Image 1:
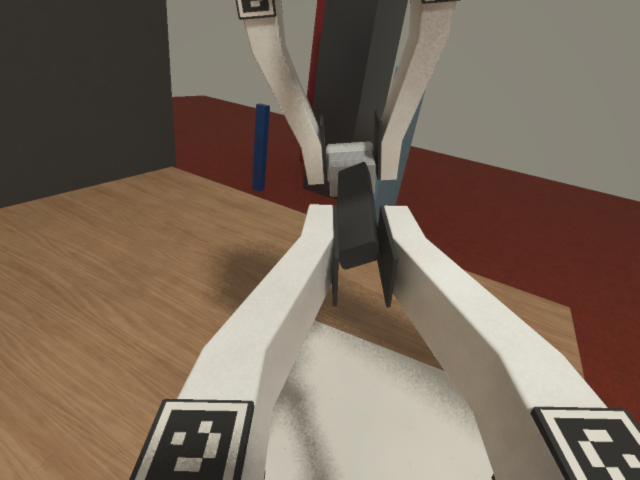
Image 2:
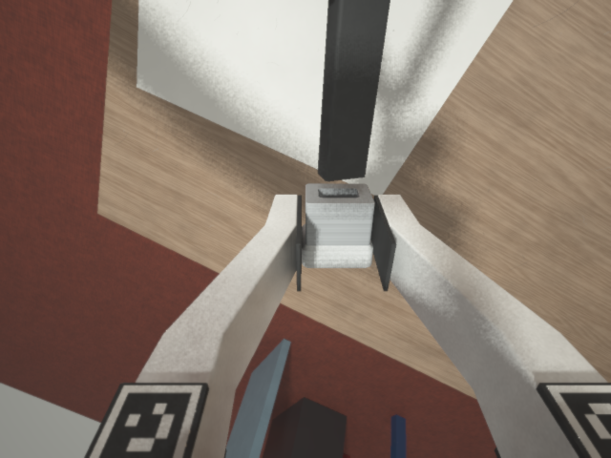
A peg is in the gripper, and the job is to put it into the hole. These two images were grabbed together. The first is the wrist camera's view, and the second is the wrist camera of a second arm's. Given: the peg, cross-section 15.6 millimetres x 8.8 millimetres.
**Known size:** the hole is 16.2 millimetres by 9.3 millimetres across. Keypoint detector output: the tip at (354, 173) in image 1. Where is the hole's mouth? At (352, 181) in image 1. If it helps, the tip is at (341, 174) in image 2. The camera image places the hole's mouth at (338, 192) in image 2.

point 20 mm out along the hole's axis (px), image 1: (354, 198)
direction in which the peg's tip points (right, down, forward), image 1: [0.06, -0.58, 0.81]
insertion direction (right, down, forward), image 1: [0.01, -0.61, 0.80]
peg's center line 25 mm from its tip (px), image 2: (348, 101)
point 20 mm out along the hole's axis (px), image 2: (340, 143)
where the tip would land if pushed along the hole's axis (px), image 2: (339, 204)
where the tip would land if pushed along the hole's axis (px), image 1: (352, 163)
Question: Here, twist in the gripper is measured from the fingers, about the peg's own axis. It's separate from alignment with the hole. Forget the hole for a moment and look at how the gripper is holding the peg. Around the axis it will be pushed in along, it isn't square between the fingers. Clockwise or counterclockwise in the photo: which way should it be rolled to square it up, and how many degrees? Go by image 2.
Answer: clockwise, 25 degrees
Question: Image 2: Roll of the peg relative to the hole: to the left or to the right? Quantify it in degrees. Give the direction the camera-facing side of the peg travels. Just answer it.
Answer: 20° right
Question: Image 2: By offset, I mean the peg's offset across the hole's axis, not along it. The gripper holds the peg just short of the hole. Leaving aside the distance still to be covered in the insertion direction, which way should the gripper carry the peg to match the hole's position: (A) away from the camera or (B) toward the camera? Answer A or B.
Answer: A
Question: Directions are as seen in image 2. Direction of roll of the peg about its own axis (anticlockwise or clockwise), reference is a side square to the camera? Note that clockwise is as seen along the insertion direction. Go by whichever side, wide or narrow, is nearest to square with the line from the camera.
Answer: anticlockwise
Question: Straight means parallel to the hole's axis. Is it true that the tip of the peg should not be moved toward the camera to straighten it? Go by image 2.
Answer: No
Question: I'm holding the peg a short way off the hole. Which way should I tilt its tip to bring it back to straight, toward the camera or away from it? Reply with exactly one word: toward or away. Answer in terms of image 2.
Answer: toward
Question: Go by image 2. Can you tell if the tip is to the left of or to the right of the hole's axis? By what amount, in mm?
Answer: 0.7 mm right
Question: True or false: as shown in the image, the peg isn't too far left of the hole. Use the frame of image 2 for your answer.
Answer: True
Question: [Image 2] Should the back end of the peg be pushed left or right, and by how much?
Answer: Left, 2°
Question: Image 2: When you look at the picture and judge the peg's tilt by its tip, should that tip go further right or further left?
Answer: The tip should go further right.
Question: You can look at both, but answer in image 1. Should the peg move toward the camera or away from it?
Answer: away
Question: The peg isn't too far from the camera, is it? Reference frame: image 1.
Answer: No, it isn't.
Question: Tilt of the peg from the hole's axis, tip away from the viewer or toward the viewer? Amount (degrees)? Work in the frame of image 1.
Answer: 2° away
